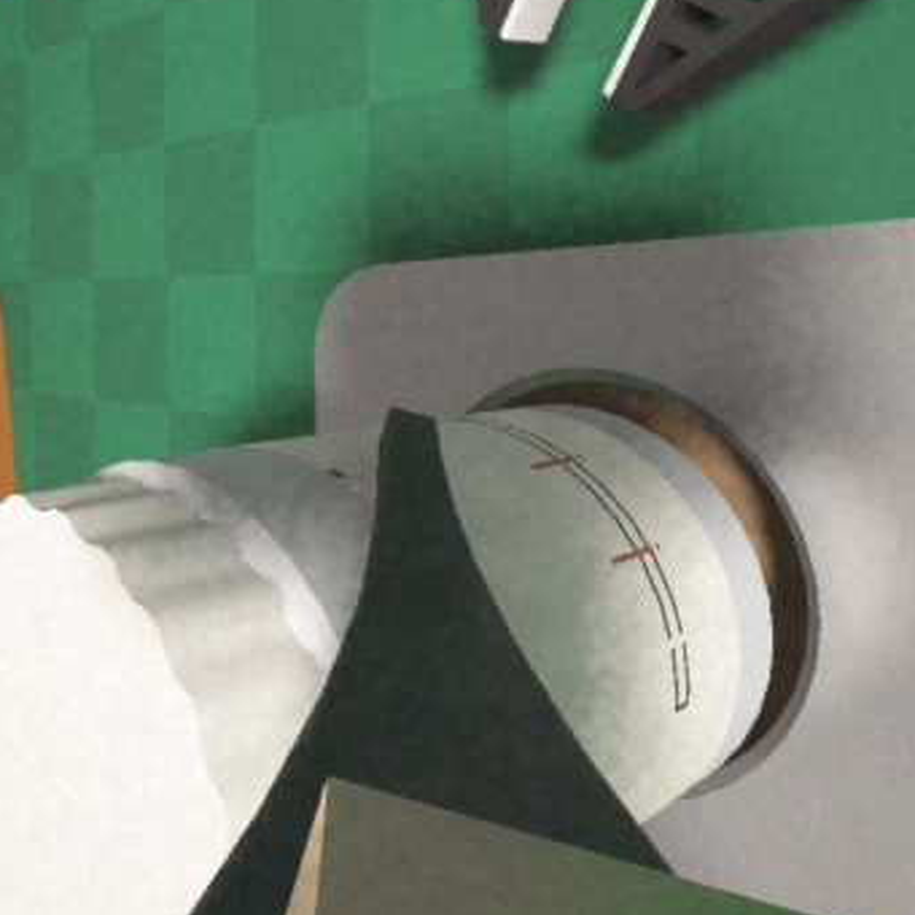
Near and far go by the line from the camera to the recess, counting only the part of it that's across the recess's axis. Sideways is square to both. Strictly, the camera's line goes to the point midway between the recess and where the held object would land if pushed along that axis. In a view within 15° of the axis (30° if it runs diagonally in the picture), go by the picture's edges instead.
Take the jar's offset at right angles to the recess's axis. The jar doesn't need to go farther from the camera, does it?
Yes, it does.

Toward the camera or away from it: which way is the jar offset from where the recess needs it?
Toward

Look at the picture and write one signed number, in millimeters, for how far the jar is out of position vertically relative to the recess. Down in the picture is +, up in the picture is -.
+1.3 mm

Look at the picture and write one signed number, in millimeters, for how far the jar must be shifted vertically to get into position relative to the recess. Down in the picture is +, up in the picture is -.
-1.3 mm
